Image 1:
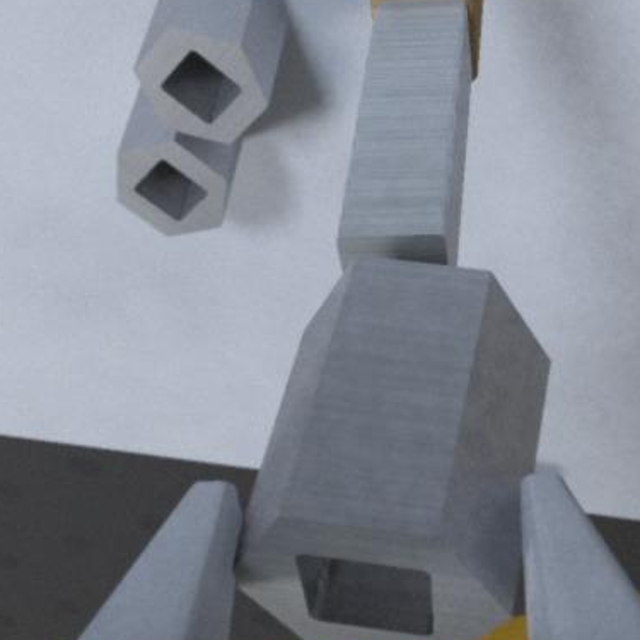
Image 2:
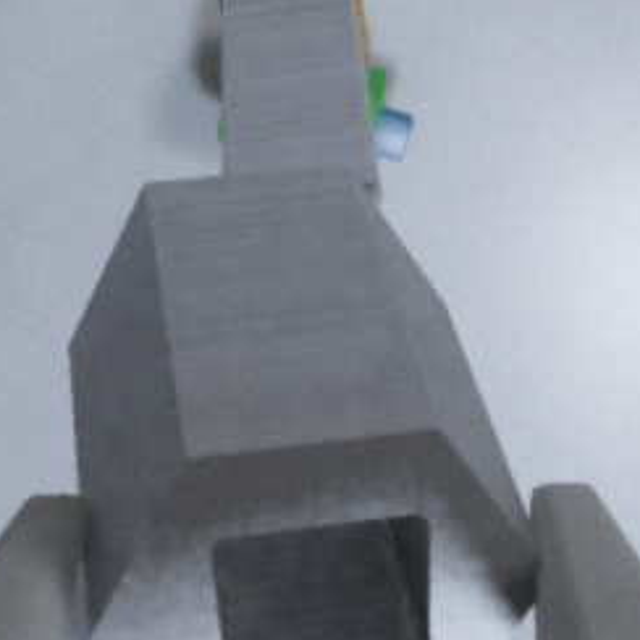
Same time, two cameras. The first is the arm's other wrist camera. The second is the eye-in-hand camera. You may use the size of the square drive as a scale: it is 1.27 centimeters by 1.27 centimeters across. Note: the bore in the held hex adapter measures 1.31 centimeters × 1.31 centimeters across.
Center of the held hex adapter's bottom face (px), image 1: (426, 343)
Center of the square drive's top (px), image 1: (396, 278)
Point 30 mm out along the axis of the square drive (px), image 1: (372, 480)
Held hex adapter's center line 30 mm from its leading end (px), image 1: (374, 564)
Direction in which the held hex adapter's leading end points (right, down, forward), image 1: [0.15, -0.84, 0.52]
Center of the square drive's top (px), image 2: (310, 260)
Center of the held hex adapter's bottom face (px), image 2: (259, 322)
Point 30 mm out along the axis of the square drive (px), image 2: (327, 491)
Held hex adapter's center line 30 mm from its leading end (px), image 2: (316, 570)
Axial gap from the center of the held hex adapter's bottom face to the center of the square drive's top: 10 mm
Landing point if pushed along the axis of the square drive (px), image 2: (257, 255)
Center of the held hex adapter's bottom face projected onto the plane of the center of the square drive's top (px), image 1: (432, 284)

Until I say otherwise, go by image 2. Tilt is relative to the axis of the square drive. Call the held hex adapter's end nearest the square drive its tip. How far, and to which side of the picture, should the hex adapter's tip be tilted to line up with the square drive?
6° to the right

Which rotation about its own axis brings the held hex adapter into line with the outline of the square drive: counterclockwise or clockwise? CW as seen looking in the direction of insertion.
Counterclockwise

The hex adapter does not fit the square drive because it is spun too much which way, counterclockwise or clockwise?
clockwise

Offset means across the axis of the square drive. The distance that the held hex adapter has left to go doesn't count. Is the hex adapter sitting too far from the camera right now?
No

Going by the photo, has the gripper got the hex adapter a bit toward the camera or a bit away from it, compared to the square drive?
A bit toward the camera, 1 mm.

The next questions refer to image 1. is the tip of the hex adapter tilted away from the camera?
no

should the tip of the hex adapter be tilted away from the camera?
yes
